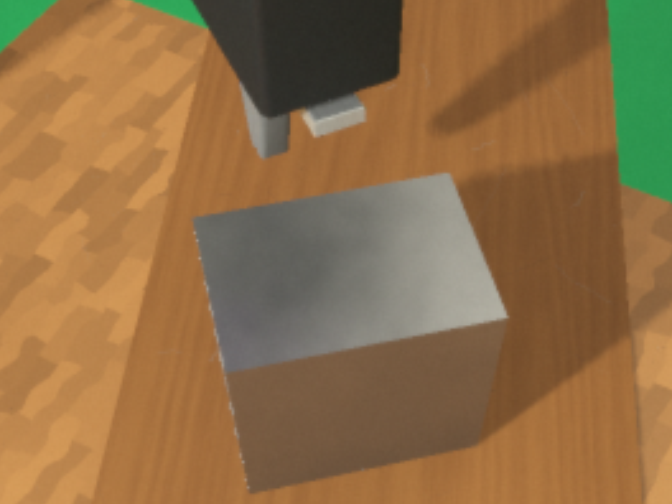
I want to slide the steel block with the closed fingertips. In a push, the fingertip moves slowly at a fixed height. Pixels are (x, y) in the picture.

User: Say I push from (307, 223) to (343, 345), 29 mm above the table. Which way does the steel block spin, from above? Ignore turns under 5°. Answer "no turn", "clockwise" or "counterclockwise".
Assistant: no turn

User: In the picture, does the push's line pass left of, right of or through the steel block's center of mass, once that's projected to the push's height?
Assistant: Through it

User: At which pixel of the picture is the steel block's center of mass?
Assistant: (345, 340)
